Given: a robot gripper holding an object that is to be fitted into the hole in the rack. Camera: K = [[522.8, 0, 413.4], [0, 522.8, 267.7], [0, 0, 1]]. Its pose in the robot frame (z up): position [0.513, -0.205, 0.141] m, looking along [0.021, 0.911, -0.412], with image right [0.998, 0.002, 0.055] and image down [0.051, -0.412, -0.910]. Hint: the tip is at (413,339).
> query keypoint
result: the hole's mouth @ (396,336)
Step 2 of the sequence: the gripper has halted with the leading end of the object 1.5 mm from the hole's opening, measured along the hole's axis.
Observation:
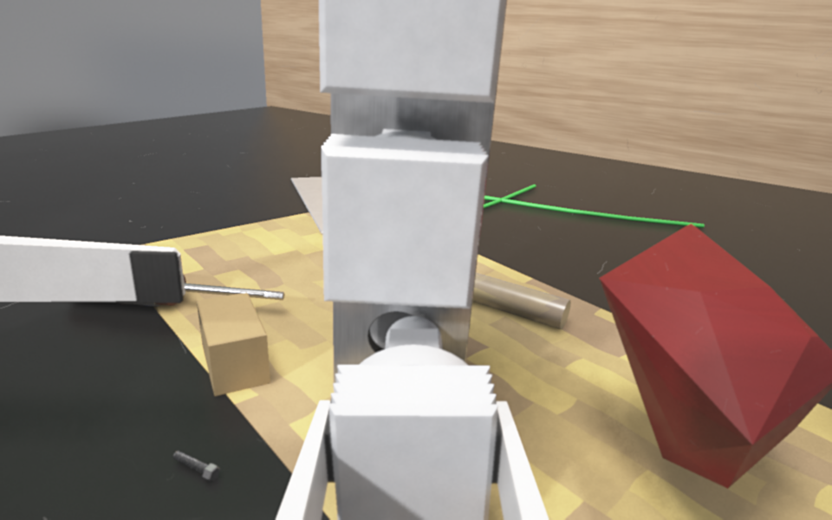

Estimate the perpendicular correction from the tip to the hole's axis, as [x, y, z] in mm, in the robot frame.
[-6.2, 0.0, -0.2]
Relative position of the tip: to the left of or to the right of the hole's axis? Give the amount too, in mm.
6 mm right
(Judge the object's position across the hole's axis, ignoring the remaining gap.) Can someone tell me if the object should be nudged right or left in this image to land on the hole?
It should be nudged left.
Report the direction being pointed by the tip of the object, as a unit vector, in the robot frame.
[0.00, 1.00, 0.00]
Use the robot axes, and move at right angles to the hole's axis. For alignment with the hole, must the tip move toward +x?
no
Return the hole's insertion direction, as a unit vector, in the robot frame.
[0.00, 1.00, 0.00]
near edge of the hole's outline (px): (397,312)
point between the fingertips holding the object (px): (413,421)
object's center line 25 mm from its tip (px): (413,381)
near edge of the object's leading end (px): (414,316)
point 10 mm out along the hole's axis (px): (395,352)
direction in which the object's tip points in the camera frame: [0.00, -0.41, 0.91]
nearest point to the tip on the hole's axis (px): (396,339)
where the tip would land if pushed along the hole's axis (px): (413,337)
